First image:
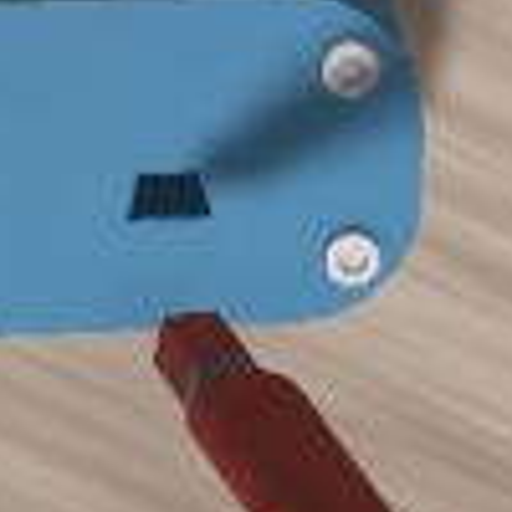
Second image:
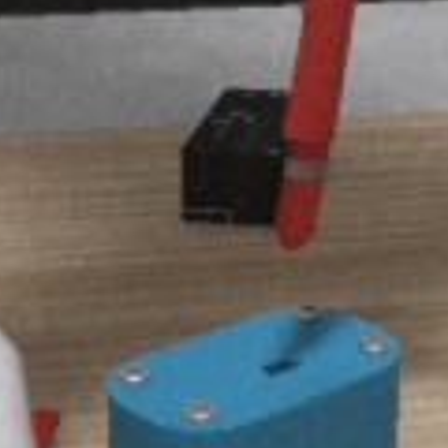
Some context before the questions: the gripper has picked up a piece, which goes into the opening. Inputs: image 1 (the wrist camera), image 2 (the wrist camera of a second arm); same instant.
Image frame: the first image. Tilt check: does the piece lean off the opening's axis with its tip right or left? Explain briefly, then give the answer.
Tip at (182, 324)
20 mm back along its center line: (265, 439)
If it were straight, that would be at (196, 450)
The difference has a component of 69.9 px right
At about 15.57 px/mm, that's 69.9 / 15.57 = 4.5 mm
Its rear end leans asin(4.5 / 20) = 13° that way, so its tip points left
=> Left
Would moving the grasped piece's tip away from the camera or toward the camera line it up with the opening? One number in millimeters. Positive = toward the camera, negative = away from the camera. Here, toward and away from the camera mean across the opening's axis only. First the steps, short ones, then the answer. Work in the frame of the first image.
The first image: tip at (182, 324), opening at (169, 196)
The second image: tip at (290, 247), opening at (280, 365)
Let g be the gap along the axis, d the offset away from the first image's camera, and s the offset to the right in the first image
s ≈ -0.2 mm
In the first image it looks 8.8 mm out along the axis: 0.37 g + 0.93 d = 8.8
In the second image it looks 15.8 mm out along the axis: 0.9 g - 0.31 d + 0.3 s = 15.8
Solving: g = 18.4 mm, d = 2.2 mm
=> +2.2
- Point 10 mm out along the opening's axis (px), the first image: (175, 248)
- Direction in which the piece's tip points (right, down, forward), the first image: [-0.33, -0.49, 0.81]
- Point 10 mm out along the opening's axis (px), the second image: (280, 299)
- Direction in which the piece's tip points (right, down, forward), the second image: [-0.17, 0.98, 0.09]
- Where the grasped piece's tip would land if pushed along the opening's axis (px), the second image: (290, 370)
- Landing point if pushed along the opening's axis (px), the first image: (170, 224)
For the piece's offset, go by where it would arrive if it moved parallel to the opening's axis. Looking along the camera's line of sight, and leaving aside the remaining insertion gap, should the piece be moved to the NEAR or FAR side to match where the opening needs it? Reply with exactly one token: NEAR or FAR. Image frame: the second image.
FAR
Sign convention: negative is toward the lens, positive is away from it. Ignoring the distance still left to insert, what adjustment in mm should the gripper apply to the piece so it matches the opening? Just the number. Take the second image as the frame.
1.7
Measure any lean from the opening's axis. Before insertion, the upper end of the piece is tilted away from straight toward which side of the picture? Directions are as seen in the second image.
Right
